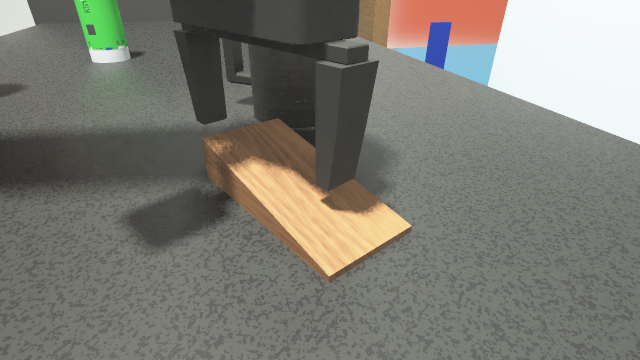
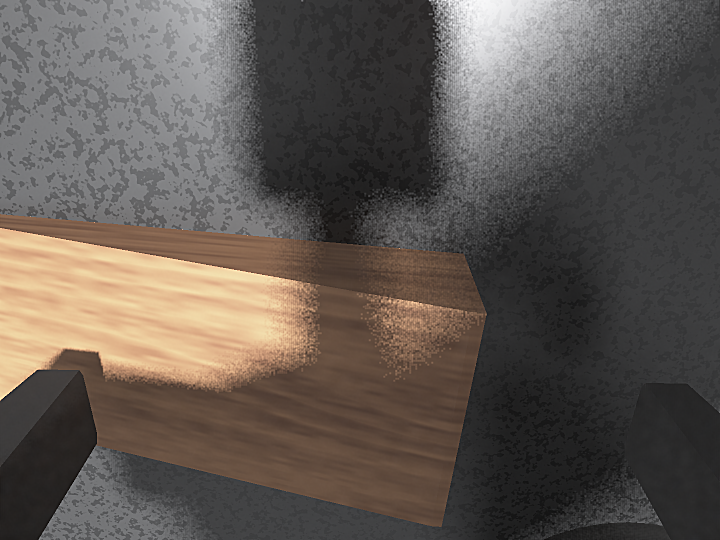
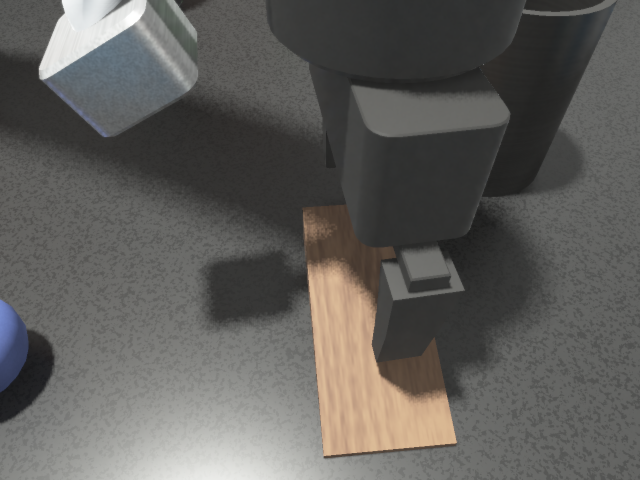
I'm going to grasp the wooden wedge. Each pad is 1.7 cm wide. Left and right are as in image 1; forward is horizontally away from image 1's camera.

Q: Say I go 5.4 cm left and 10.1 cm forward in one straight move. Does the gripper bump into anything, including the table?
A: Yes.
